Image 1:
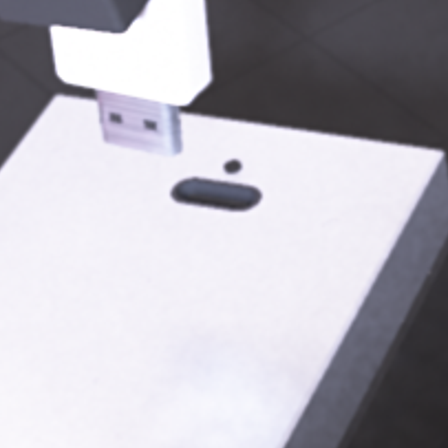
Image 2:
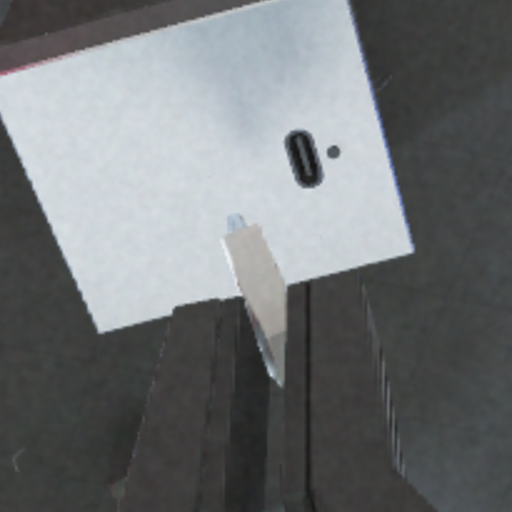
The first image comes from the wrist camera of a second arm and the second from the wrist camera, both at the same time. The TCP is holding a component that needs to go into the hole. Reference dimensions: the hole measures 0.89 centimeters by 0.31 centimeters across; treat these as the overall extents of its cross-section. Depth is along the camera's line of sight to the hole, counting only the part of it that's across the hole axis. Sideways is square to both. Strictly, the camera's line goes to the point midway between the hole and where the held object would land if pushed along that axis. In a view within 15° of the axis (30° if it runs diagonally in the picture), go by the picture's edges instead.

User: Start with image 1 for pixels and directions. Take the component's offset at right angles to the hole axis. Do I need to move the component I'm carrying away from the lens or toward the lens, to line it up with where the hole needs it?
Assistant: I need to move it away from the lens.

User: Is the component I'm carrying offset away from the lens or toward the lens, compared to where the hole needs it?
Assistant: It's offset toward the lens.

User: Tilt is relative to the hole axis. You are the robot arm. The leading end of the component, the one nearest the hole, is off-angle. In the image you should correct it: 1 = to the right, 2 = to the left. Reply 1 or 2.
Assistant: 1

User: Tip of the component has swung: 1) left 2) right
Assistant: 1

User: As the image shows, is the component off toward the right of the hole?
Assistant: No

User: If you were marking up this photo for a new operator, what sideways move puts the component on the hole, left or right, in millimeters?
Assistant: Right, 5.5 mm

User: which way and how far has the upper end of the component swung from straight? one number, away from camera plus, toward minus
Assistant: +8°

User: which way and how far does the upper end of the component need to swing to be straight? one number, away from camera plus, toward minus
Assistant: -8°
